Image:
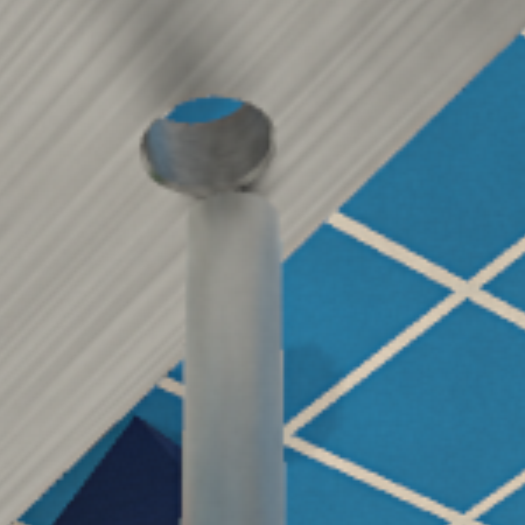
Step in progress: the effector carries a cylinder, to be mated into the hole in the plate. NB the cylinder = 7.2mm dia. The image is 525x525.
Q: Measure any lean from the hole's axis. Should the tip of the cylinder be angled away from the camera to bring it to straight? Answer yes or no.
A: yes
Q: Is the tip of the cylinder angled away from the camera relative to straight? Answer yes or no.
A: no
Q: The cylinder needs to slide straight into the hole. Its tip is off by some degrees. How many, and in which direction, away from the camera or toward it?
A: 2 degrees, toward the camera.
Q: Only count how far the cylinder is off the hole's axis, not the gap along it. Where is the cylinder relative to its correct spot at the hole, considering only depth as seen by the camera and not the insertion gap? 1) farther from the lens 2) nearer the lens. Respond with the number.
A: 1
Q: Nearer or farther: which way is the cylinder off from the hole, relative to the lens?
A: Farther
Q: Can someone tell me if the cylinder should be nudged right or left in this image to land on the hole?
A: It should be nudged left.
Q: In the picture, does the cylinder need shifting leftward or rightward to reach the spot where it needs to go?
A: It needs shifting leftward.
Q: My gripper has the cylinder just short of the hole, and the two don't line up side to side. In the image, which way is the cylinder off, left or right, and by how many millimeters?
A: Right, 1.0 mm
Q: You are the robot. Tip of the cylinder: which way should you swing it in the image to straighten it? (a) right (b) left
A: b
